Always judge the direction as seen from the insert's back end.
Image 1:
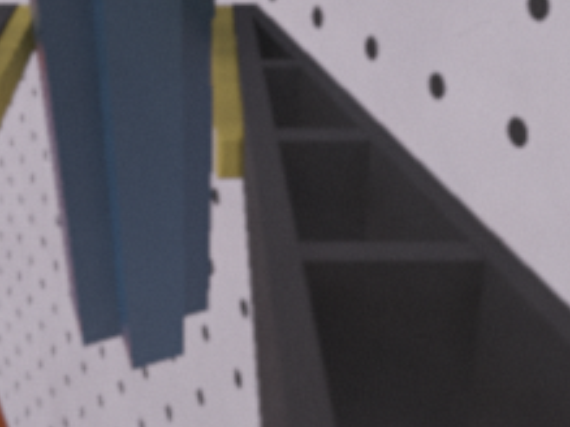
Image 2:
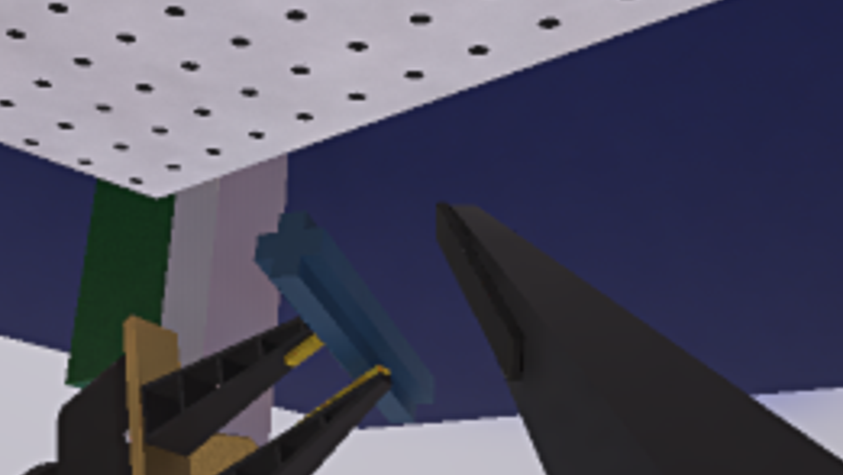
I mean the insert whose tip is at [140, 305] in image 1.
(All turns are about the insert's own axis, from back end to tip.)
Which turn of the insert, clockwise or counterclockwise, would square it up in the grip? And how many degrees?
Clockwise, 18°
